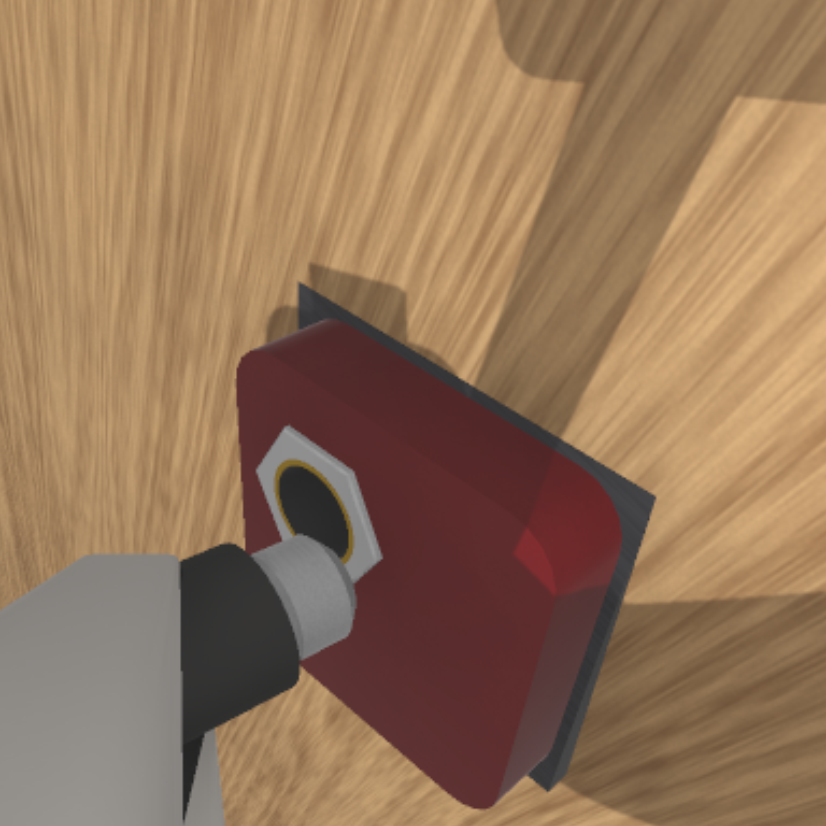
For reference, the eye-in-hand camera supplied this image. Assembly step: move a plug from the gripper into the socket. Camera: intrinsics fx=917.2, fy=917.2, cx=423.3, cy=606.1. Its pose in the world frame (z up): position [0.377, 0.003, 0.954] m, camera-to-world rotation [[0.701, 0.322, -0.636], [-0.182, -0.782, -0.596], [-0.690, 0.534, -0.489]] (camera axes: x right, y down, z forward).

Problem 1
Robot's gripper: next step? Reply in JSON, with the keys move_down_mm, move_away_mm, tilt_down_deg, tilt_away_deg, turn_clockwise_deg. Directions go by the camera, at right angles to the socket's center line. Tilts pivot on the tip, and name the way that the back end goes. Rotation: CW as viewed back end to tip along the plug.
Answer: {"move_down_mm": -11.0, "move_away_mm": 11.2, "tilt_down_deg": 7, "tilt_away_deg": -4, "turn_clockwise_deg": 0}

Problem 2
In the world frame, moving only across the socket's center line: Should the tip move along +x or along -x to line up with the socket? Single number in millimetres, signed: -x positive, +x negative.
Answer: 15.4

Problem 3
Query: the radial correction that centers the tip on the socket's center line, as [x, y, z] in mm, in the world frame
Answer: [-15.4, 2.8, 0.2]

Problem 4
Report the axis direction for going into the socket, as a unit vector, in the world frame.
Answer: [-0.02, -0.07, -1.00]
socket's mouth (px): [313, 514]
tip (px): [332, 581]
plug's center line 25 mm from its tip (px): [189, 647]
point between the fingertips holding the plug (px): [154, 637]
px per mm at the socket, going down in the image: 5.9
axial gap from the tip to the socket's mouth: 9.8 mm
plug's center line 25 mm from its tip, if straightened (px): [202, 663]
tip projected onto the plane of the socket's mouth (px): [377, 553]
